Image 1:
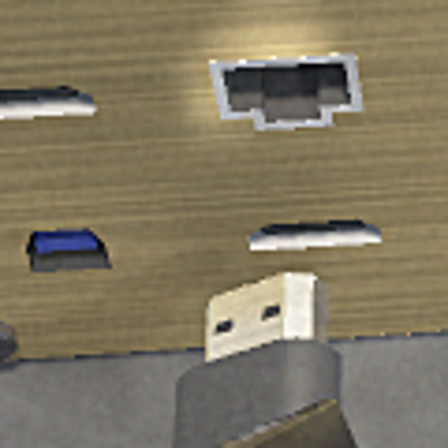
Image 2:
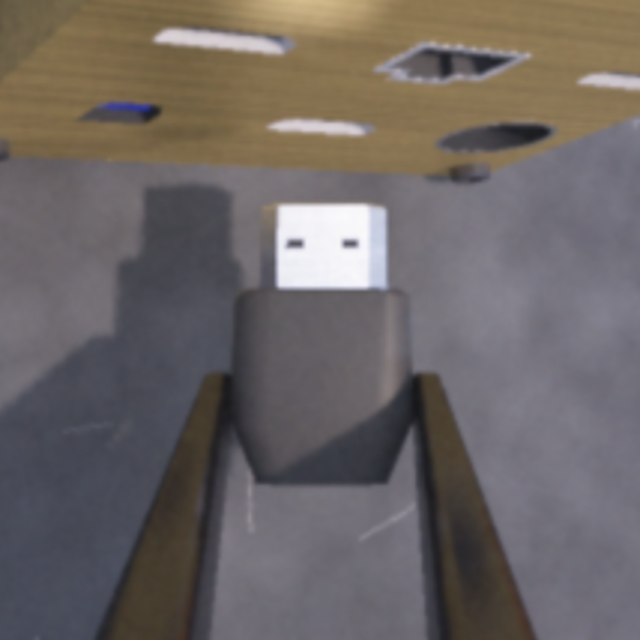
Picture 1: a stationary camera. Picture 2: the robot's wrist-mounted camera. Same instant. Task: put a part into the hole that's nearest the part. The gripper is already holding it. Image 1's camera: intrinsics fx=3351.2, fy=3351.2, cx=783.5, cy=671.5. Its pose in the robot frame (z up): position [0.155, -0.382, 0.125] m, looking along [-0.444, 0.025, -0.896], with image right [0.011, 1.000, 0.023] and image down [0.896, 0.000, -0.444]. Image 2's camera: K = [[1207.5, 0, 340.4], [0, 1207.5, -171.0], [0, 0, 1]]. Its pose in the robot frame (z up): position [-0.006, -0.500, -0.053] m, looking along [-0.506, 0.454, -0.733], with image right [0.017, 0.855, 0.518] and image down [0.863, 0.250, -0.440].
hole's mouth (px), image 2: (326, 126)
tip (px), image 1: (262, 292)
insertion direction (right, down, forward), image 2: [-0.09, -0.88, 0.47]
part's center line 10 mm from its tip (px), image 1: (258, 376)
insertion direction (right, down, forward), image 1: [-0.09, -0.89, 0.44]
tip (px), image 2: (323, 207)
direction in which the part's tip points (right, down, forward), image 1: [-0.03, -0.92, 0.39]
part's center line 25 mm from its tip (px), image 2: (321, 455)
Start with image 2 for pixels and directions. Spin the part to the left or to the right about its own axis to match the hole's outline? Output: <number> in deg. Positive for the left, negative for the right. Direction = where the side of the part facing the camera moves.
-31
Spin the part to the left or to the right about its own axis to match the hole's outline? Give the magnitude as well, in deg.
right, 31°
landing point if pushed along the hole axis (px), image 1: (259, 204)
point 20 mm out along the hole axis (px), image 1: (320, 392)
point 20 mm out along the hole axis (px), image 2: (340, 298)
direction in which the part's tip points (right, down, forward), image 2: [0.00, -0.89, 0.45]
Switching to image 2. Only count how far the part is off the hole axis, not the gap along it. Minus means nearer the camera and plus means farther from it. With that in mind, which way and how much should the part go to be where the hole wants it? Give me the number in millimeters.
+8.0 mm
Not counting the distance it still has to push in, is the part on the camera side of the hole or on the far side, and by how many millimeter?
On the camera side, 8.0 mm.
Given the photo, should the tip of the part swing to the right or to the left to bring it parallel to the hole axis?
left
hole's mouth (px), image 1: (314, 234)
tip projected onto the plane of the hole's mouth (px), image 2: (315, 110)
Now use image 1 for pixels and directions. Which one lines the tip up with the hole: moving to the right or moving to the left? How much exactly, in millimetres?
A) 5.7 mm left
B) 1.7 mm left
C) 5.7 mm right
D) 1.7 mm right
C
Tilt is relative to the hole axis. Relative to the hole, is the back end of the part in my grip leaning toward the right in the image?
No
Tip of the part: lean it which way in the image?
Left
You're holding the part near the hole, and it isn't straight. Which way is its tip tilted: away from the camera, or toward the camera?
toward
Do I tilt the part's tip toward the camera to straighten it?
No.
